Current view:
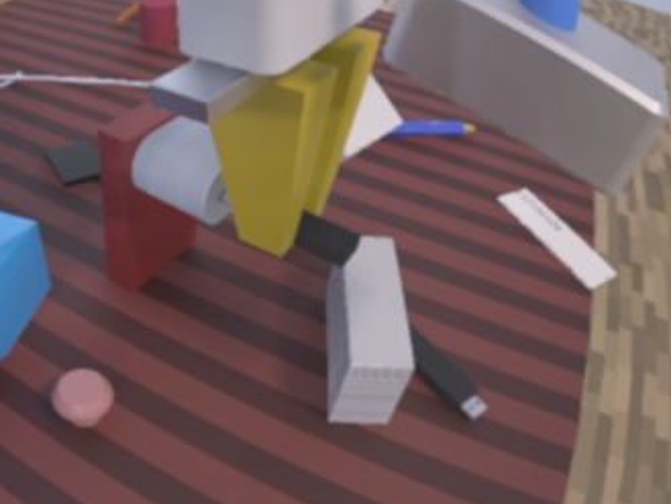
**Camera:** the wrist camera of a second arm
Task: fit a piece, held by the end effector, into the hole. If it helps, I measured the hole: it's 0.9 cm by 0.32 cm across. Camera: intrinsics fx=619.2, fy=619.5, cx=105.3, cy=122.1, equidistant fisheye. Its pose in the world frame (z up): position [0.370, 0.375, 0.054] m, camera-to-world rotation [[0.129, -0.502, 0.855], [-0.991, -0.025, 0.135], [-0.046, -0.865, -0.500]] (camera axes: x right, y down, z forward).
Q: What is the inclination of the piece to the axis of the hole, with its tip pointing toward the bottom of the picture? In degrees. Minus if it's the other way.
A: 0.2

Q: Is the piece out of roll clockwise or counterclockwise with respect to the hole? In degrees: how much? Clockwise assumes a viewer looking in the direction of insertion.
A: Hard to tell from this view: probably between 13.0° clockwise and 26.0° counterclockwise. A closer look or another angle would help.

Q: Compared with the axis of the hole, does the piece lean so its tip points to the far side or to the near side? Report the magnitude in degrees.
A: Near side, 0.3°

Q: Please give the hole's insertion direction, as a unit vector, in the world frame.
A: [0.60, 0.80, 0.00]

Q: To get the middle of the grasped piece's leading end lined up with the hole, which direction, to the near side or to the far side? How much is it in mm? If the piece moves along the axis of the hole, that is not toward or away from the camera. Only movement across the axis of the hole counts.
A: 0.0 mm

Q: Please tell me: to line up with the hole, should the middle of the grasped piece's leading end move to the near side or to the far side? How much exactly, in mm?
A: 0.0 mm

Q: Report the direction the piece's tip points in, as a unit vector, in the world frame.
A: [0.59, 0.80, 0.00]

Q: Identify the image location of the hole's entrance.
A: (225, 193)

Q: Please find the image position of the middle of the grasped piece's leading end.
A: (225, 193)

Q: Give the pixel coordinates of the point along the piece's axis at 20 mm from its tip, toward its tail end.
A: (276, 216)

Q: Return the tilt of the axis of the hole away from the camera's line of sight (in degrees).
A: 64.4°

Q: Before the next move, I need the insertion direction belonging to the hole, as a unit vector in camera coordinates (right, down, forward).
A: [-0.71, -0.32, 0.62]

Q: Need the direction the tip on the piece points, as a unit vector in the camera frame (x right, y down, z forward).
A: [-0.72, -0.32, 0.62]

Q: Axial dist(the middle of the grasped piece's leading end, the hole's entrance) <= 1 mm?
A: Yes

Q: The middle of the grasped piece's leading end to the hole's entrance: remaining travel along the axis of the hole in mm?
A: 0.2 mm

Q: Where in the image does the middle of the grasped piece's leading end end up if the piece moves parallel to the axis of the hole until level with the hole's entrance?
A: (225, 193)
